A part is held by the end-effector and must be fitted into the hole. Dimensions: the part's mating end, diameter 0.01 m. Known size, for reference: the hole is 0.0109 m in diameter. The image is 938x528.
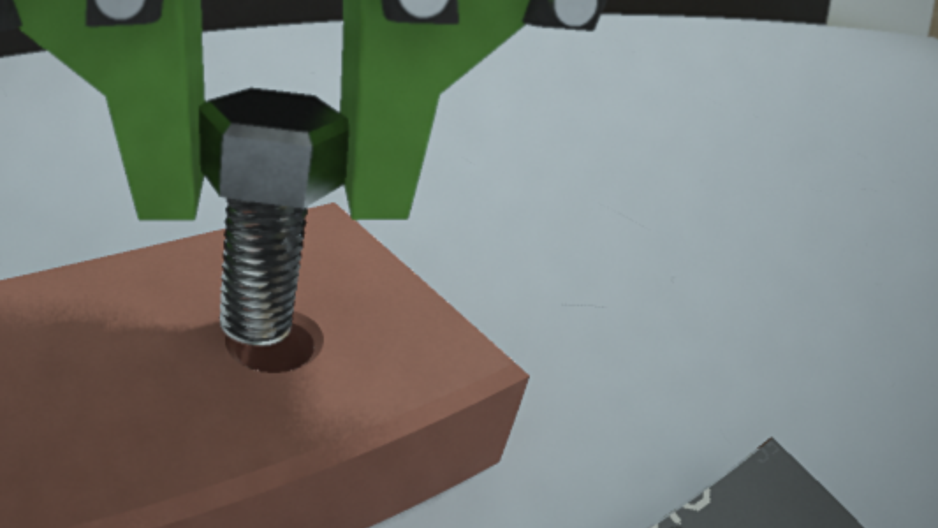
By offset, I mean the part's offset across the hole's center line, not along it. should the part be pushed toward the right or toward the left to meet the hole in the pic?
toward the right
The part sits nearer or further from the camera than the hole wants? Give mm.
Further, 1 mm.
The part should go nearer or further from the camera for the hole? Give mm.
Nearer, 1 mm.
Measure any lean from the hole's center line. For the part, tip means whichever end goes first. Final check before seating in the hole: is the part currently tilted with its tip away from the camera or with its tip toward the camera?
It is tilted with its tip 2° toward the camera.
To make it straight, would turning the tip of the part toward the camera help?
No
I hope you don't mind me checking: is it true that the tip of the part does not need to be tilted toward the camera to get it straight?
Yes
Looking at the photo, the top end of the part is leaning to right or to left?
right
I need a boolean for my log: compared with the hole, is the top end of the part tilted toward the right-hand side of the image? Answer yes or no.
yes
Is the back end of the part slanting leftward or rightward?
It slants rightward.
